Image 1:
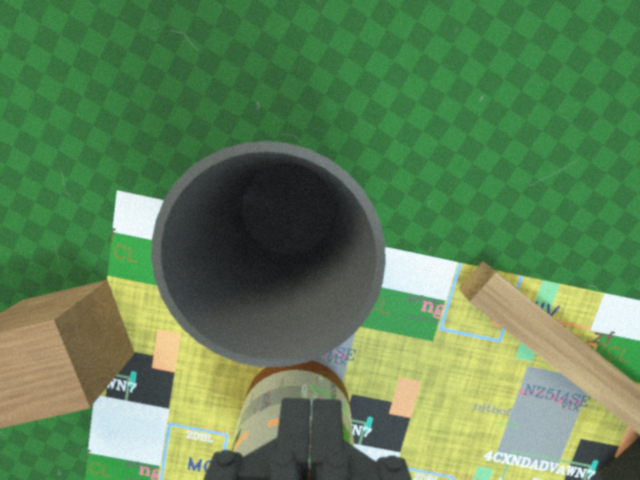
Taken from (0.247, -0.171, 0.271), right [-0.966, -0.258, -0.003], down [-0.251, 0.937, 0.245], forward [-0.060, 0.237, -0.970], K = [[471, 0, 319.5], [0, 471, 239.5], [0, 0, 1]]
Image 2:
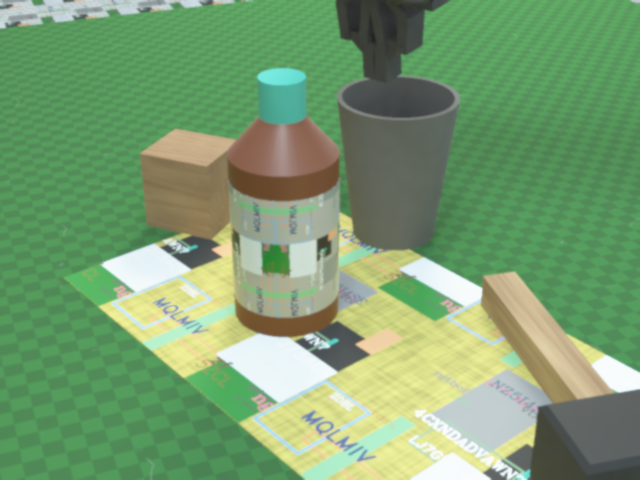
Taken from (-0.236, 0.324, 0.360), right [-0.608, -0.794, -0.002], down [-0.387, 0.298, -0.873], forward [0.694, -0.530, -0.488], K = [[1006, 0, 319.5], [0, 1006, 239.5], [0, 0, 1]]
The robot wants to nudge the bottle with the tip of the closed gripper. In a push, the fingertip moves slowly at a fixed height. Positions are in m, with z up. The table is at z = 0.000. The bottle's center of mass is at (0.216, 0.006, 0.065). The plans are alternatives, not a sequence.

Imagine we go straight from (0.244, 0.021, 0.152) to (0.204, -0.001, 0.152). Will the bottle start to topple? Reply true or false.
true

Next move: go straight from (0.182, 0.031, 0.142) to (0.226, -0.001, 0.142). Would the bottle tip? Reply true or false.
true
